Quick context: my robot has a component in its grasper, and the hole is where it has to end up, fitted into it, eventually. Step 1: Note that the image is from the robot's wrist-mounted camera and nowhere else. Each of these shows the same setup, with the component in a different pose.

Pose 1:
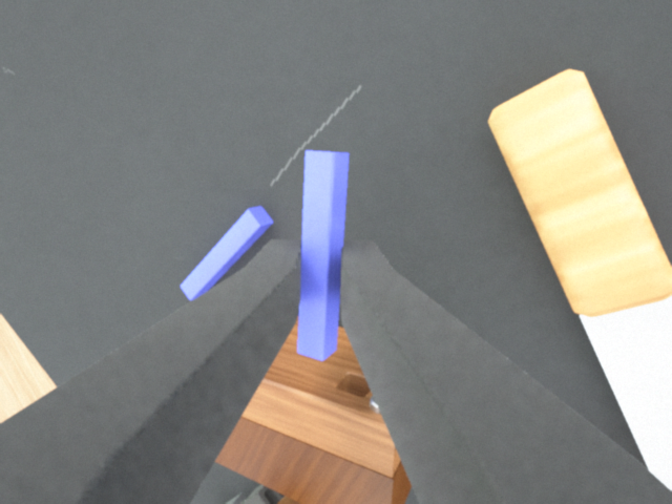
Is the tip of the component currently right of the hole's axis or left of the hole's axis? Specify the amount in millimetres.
11.0 mm left
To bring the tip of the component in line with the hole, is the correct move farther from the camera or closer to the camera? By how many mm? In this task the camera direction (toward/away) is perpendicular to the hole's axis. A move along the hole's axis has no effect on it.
1.8 mm farther
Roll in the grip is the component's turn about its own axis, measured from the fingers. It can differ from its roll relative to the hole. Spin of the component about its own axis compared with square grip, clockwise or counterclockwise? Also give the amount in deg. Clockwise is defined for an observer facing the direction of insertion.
28.5° clockwise

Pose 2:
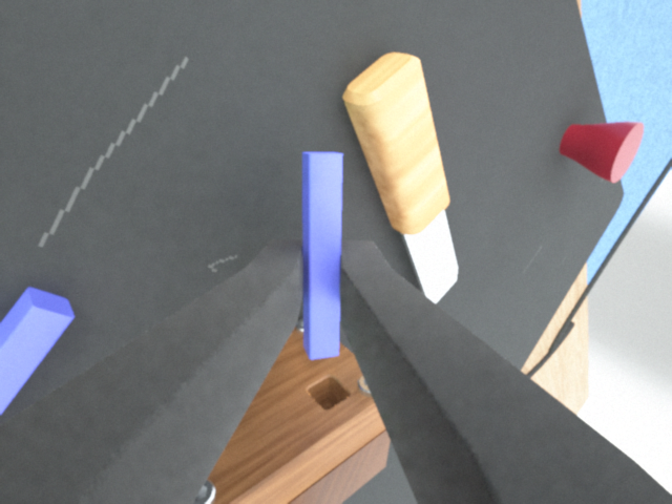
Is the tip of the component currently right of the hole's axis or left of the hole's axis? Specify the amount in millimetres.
2.6 mm left
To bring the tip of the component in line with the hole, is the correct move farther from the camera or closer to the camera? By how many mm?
3.2 mm closer
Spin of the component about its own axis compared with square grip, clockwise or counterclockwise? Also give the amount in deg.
16.6° counterclockwise

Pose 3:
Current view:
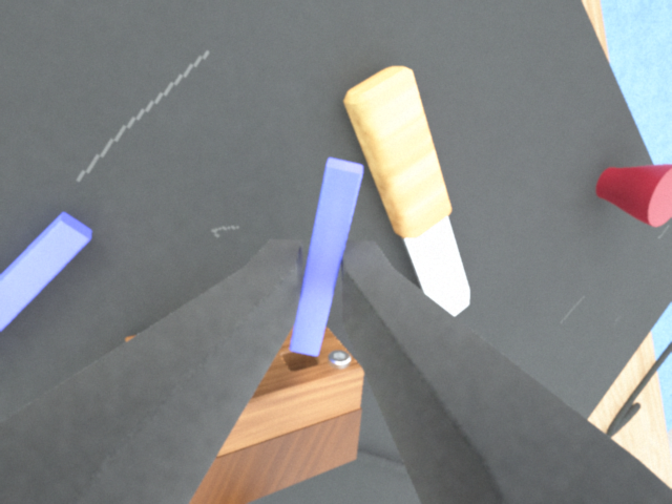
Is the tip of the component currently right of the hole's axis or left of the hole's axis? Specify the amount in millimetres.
1.4 mm right
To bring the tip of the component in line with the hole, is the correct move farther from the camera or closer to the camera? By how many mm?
3.8 mm farther
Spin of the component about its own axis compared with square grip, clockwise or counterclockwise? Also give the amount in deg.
3.7° clockwise

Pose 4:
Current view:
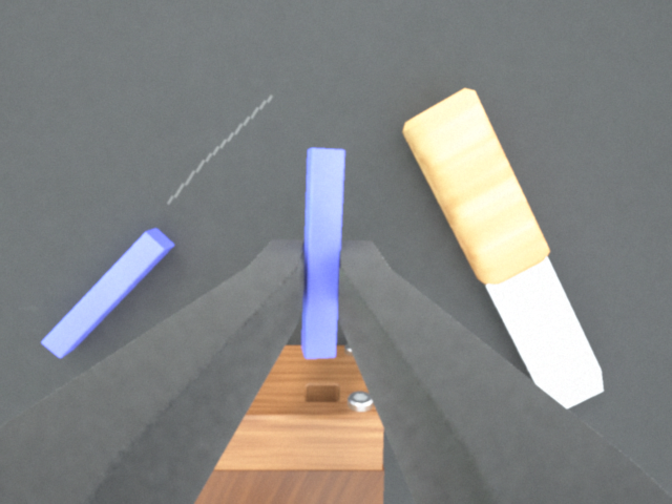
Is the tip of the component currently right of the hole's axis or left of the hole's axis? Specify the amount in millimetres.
1.0 mm left
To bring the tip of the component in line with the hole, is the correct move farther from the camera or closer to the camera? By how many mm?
1.4 mm farther
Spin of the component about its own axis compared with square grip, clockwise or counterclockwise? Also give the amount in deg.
10.8° counterclockwise

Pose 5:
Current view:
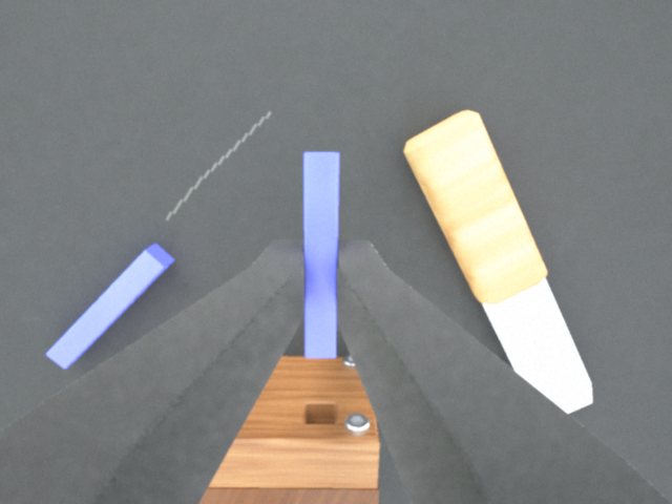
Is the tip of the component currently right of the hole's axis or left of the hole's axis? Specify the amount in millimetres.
0.0 mm
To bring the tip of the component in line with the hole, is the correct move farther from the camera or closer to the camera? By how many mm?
0.0 mm
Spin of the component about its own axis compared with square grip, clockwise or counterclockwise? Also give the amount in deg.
0.0°

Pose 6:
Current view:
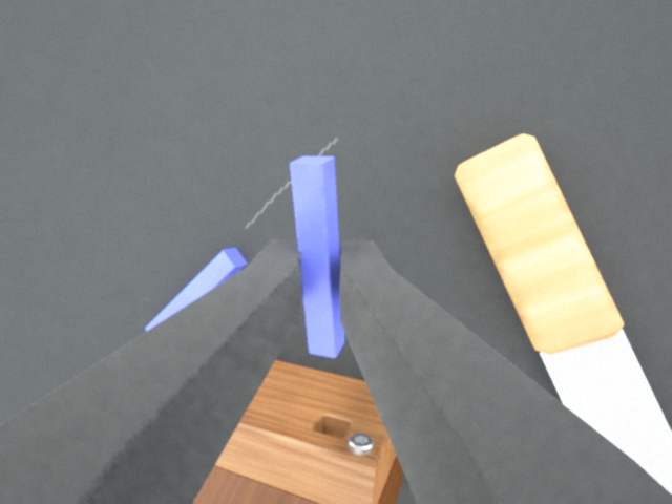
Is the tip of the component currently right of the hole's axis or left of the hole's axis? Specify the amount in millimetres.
3.1 mm left
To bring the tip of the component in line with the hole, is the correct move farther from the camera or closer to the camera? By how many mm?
2.7 mm closer
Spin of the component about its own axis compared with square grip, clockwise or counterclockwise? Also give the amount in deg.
20.1° clockwise

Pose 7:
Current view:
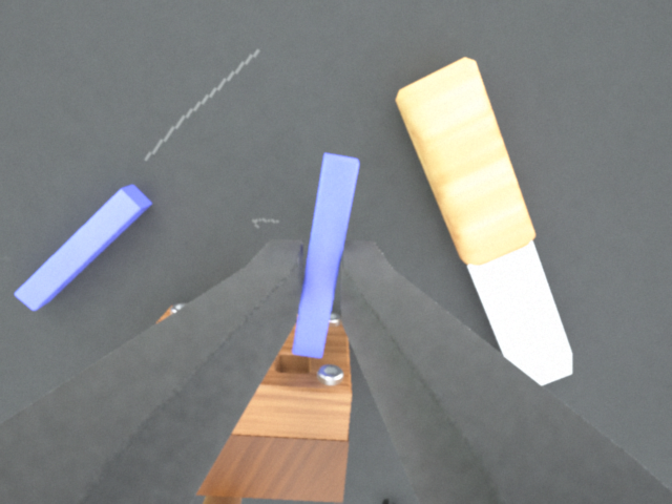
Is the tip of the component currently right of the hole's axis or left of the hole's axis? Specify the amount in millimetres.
3.6 mm right
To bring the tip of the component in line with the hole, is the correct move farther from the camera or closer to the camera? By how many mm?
0.8 mm closer
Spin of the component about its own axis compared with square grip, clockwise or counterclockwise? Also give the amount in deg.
0.4° clockwise
